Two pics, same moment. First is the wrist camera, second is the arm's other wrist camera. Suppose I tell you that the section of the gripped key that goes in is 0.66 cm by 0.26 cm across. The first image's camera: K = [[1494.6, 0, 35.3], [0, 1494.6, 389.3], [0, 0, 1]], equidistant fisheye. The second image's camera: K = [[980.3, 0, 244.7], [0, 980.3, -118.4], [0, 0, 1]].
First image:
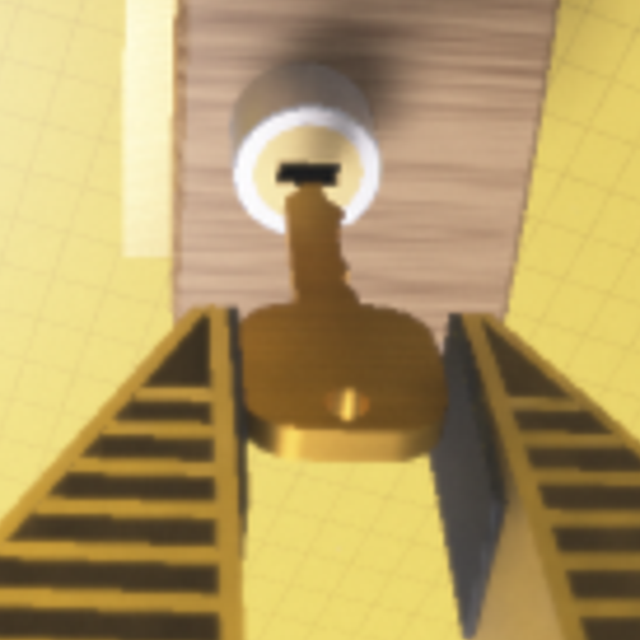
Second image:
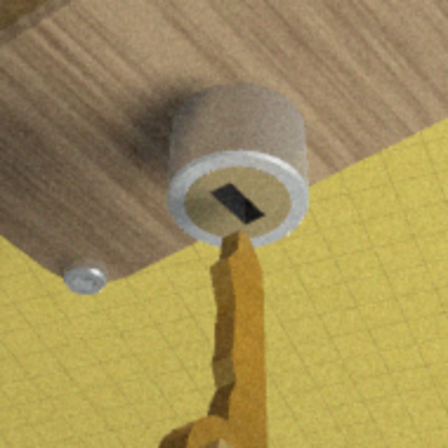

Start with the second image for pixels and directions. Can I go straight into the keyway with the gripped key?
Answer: Yes. It's lined up and straight, so push it straight in.
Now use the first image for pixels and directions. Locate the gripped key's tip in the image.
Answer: [311, 194]
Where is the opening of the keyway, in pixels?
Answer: [308, 174]
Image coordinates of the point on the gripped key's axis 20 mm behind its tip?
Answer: [327, 298]
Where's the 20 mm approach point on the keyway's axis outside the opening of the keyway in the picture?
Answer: [323, 271]
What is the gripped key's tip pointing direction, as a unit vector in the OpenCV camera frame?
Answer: [0.07, -0.62, 0.78]
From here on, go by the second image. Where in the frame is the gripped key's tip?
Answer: [236, 238]
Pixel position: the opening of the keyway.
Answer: [237, 203]
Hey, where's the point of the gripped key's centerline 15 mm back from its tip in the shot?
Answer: [236, 362]
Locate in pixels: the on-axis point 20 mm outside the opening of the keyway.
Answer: [236, 363]
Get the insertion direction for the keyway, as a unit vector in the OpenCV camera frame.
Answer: [0.00, -0.52, 0.85]
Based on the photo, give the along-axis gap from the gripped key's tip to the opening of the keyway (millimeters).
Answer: 4.9
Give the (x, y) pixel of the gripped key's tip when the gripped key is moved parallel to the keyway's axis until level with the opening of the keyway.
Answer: [236, 204]
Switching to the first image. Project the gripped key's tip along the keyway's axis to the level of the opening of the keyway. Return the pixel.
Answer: [308, 172]
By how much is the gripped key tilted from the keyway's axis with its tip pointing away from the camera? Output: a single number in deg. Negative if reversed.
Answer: -1
